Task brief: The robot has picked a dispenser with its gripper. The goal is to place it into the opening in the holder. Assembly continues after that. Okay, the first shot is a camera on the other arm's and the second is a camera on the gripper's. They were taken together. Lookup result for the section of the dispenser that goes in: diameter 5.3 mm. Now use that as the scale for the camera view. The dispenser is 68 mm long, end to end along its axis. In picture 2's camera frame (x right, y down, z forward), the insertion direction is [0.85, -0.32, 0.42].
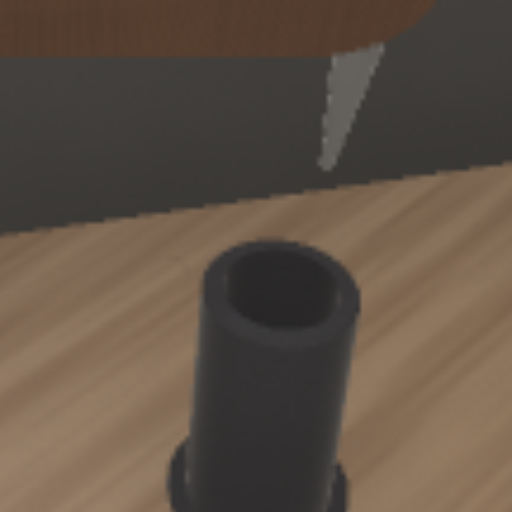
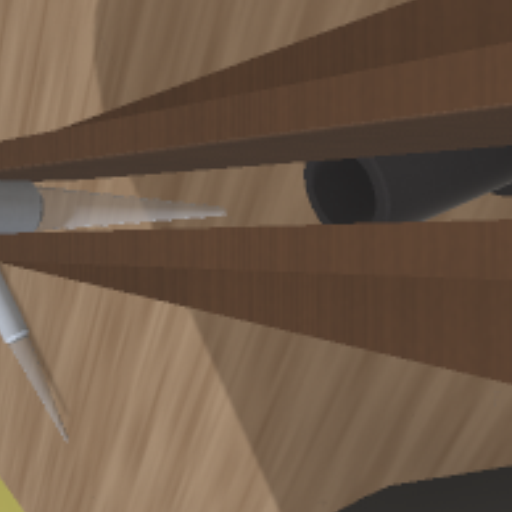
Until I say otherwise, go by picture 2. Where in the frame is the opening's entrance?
(343, 191)
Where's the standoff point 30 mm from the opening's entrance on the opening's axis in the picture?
(160, 266)
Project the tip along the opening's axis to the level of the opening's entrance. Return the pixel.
(326, 170)
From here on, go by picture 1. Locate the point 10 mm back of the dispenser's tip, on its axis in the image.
(343, 101)
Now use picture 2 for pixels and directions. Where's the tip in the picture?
(223, 211)
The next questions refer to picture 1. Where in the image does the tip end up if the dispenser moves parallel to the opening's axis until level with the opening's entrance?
(307, 310)
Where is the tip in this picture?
(326, 166)
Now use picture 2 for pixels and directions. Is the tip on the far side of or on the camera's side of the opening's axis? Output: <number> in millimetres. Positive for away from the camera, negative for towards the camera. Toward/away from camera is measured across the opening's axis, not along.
1.6
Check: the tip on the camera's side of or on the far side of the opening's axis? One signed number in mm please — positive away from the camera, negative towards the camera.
1.6
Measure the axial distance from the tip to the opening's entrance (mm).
17.4
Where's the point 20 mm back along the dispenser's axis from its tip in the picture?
(86, 209)
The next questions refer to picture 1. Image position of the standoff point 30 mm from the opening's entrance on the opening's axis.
(311, 30)
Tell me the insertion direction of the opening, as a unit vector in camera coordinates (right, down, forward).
[-0.01, 0.84, 0.55]
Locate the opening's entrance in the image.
(281, 288)
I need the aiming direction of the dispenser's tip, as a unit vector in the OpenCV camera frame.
[-0.01, 0.62, 0.79]
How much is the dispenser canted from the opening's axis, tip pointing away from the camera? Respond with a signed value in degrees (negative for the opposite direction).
18.4
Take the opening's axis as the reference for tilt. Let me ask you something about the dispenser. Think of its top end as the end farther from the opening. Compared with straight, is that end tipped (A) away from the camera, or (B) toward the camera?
B
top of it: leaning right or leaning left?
right
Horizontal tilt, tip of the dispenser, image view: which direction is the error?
Left
